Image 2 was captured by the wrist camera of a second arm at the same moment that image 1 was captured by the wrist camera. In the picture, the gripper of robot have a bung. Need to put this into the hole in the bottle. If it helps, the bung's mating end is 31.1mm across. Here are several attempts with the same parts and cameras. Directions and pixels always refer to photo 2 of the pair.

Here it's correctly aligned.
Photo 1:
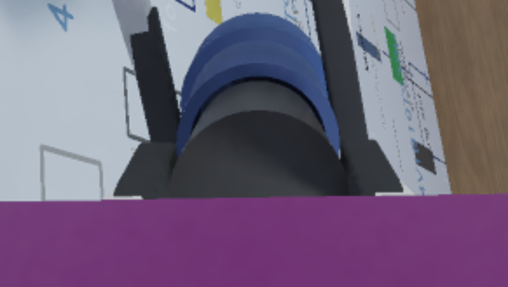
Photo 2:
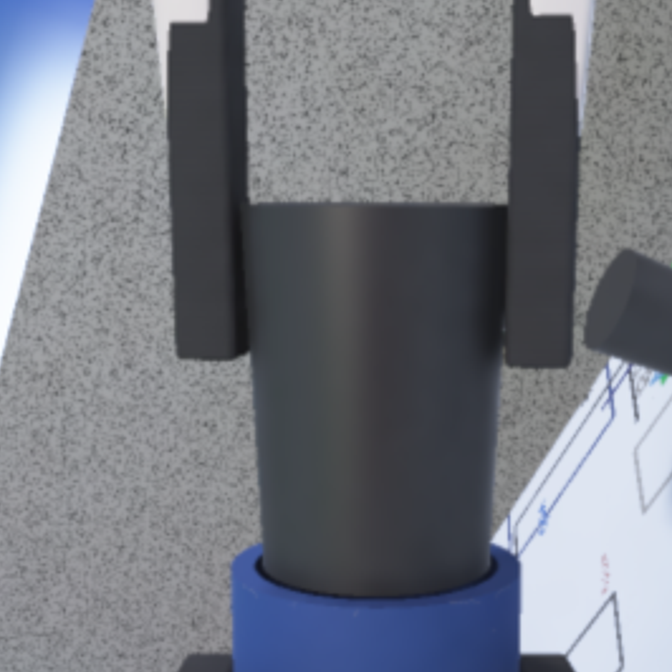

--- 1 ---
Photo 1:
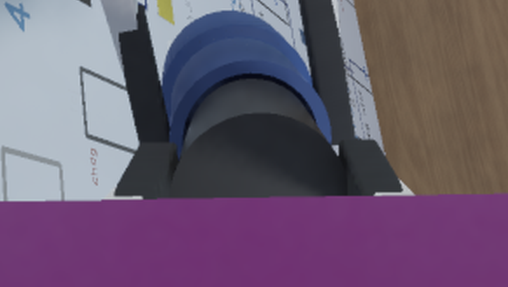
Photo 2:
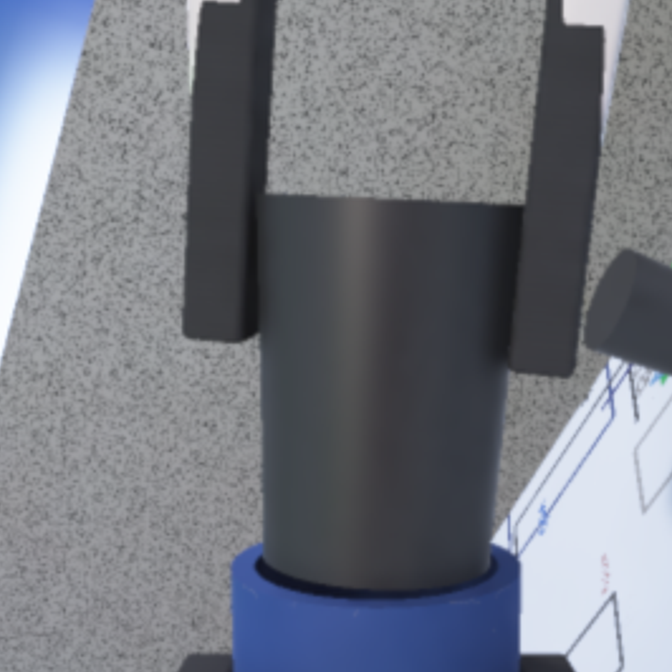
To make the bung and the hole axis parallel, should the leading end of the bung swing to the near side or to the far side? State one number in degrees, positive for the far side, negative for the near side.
+1
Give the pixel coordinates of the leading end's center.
(376, 557)
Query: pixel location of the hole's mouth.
(376, 563)

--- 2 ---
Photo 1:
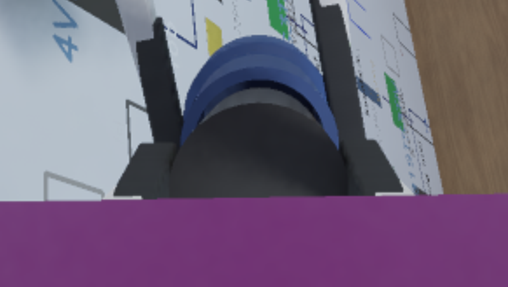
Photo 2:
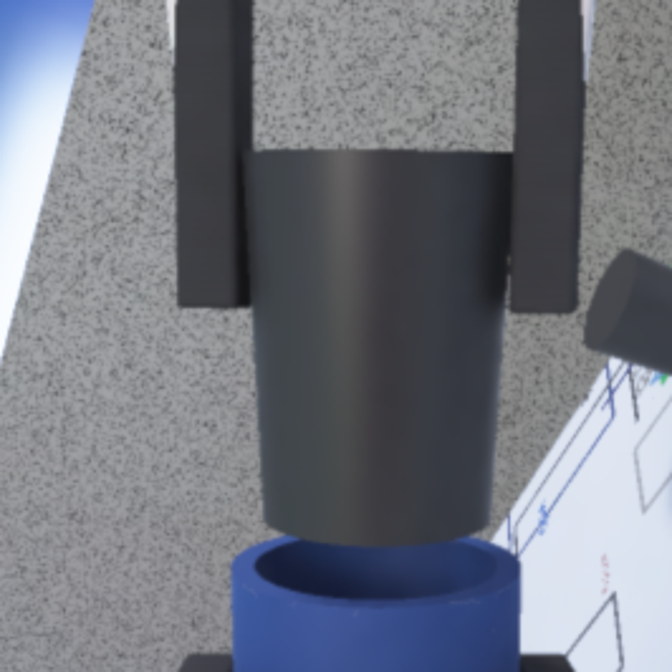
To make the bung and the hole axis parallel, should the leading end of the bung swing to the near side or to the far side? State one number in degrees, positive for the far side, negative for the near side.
0
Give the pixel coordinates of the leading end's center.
(377, 516)
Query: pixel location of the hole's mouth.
(376, 563)

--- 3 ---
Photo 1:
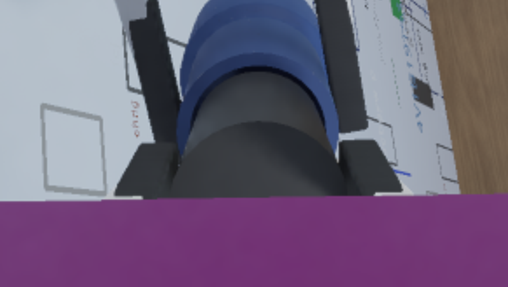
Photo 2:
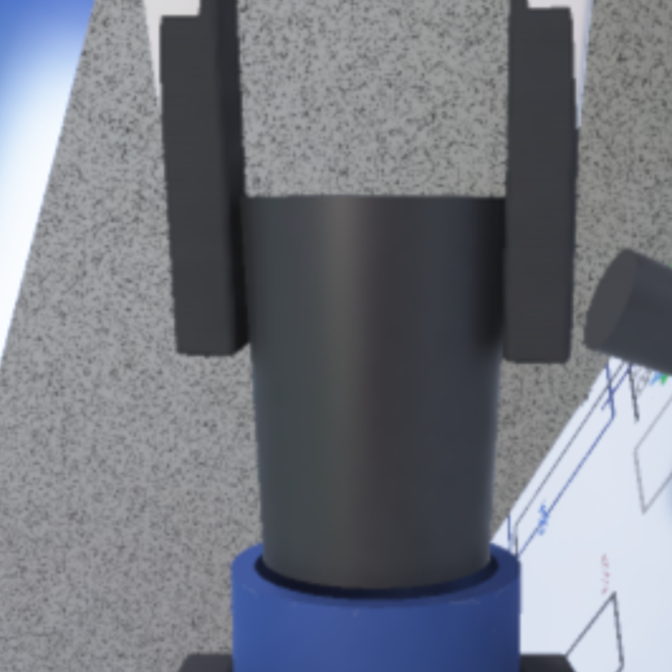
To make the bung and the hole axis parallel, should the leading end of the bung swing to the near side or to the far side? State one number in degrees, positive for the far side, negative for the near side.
0
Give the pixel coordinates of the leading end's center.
(376, 555)
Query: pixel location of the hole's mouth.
(376, 563)

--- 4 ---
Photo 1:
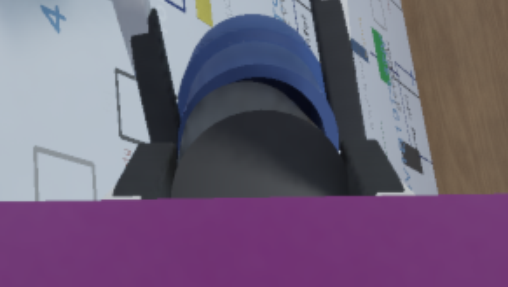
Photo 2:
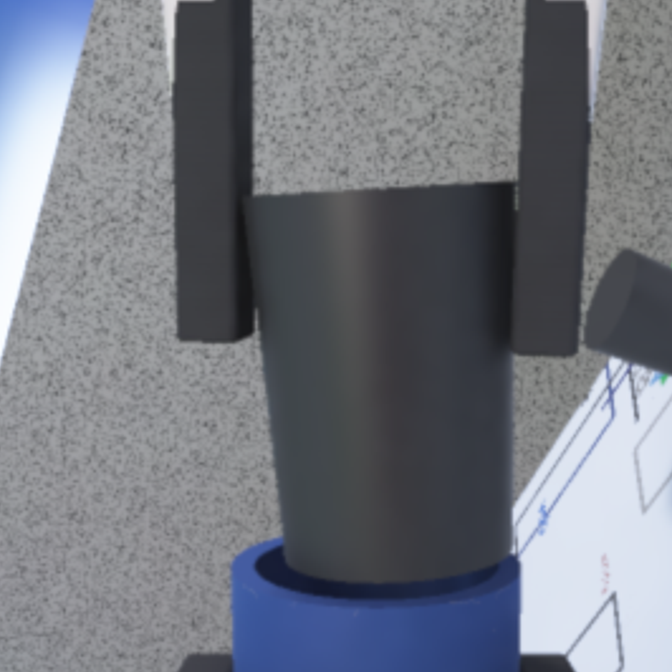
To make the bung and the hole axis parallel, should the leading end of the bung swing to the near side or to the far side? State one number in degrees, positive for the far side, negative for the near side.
+1
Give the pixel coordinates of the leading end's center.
(398, 550)
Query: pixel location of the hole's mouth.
(376, 563)
